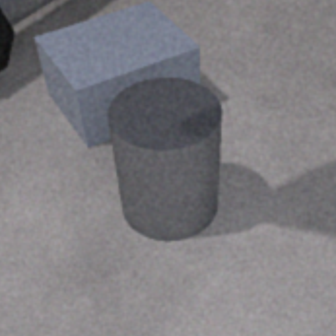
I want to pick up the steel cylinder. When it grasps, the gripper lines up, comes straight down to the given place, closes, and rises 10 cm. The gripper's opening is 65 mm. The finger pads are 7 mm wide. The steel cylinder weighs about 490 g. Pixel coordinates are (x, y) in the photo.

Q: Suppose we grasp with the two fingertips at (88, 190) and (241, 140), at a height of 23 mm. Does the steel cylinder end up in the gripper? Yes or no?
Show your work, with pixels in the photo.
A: Way in: clear.
The fingers overlap it by 26 mm from their tips.
Width at the pads: 40 mm
Once gripped, the pads press on it head-on.
Weight: about 490 g
Center of mass: (167, 161), 0 mm horizontally from the middle of where it's gripped
The pads can hold that.
Answer: Yes
